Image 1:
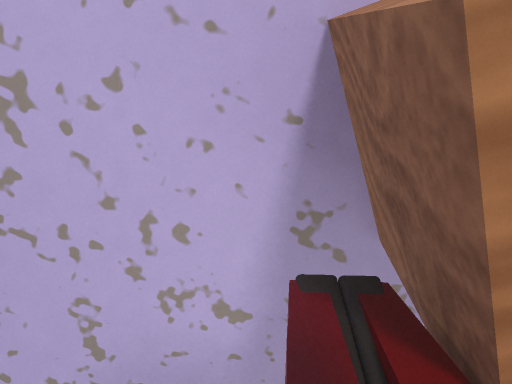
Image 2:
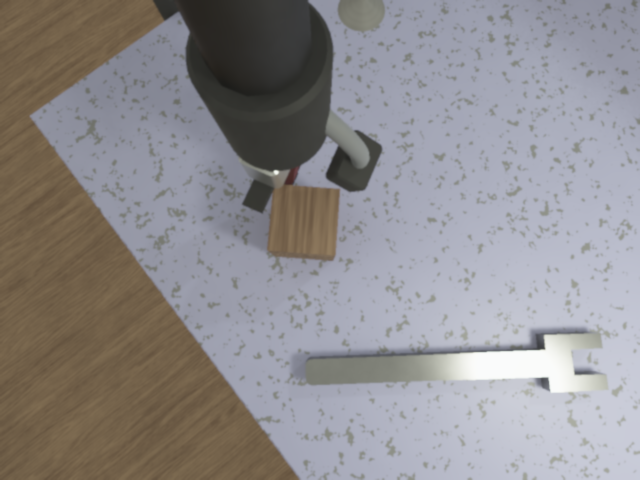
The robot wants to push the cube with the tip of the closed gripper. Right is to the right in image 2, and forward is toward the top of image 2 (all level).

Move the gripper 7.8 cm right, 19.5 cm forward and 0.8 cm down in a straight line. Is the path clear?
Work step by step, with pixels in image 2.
Path of the gripper's tip: (291, 179) to (364, 11)
Height above the table: 3.1 cm to 2.3 cm
Nothing is in the way.
Answer: Yes
